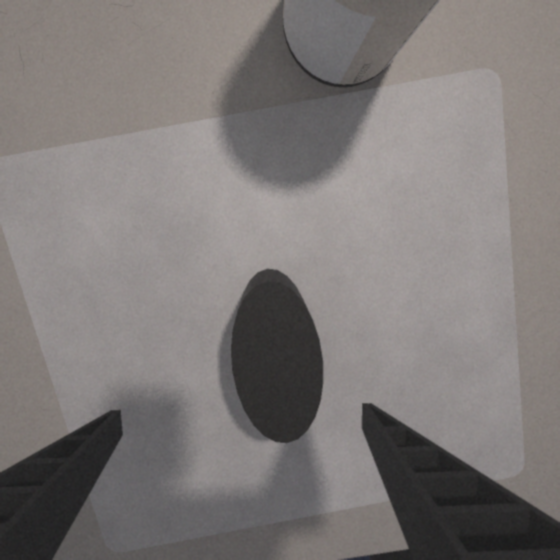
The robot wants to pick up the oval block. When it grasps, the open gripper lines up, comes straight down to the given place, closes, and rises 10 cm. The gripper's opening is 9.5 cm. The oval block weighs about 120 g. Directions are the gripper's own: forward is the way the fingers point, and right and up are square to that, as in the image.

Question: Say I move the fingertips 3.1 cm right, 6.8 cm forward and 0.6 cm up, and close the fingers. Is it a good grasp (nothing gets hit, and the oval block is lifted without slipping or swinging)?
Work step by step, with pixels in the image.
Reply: Open fingertips: [223, 344] and [382, 340]
Their height above the table: 1.1 cm
Way in: clear.
The fingers overlap it by 3.2 cm from their tips.
Width at the pads: 4.5 cm
Once gripped, the pads press on it head-on.
Weight: about 120 g
Center of mass: [276, 349], 0.0 cm horizontally from the middle of where it's gripped
The pads can hold that.
Answer: Yes
